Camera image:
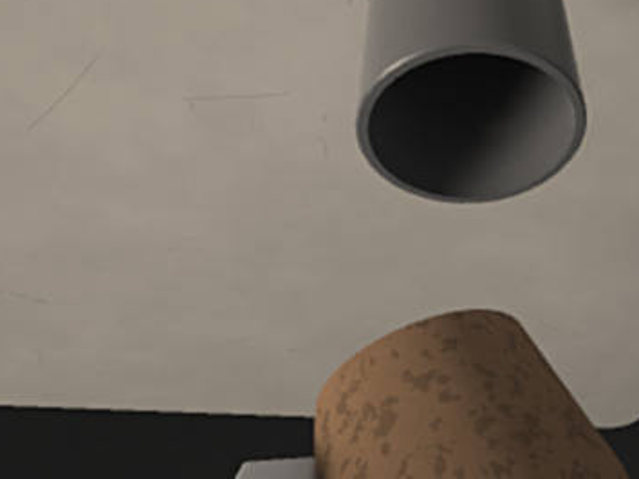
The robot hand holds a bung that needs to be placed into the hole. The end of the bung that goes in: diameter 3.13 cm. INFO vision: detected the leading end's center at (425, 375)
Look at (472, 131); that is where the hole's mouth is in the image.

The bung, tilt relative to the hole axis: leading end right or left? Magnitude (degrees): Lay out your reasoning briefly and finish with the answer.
Leading end at (425, 375)
10 mm back along its center line: (453, 464)
If it were straight, that would be at (424, 470)
The difference has a component of 29.4 px right
At about 9.83 px/mm, that's 29.4 / 9.83 = 3.0 mm
Its tail end leans asin(3.0 / 10) = 17° that way, so its leading end points left
=> 17 degrees left
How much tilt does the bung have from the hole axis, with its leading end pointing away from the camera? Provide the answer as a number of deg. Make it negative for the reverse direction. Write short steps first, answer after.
If it were straight, the bung would be seen about 63° from end-on
It's seen about 65° from end-on
Its tail end leans 65 - 63 = 2° away from the camera, so its leading end points towards the camera
=> -2
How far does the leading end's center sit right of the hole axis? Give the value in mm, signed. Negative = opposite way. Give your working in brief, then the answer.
Leading end at (425, 375), hole at (472, 131)
Gap along the axis ≈ 38.5 mm
Pushed straight in, it lands at (427, 127)
Its miss has a component of 45.1 px left
Scale that way ≈ 6.65 px/mm
Offset = 45.1 / 6.65 = 6.8 mm
=> -6.8
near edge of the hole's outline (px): (473, 52)
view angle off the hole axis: 46 degrees
